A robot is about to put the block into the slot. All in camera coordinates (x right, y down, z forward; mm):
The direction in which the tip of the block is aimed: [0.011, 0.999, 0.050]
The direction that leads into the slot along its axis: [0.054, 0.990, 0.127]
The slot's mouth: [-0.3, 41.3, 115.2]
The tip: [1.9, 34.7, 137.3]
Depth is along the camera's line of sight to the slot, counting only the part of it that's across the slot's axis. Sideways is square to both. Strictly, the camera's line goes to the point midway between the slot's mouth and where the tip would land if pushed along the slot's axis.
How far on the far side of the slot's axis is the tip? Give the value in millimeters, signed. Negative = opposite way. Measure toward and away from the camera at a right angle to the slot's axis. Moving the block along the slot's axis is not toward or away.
22.8

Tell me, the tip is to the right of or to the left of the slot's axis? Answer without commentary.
Right

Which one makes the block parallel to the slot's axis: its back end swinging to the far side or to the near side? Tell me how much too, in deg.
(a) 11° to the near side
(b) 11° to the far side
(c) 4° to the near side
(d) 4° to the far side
c

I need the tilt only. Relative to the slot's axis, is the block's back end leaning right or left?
Right
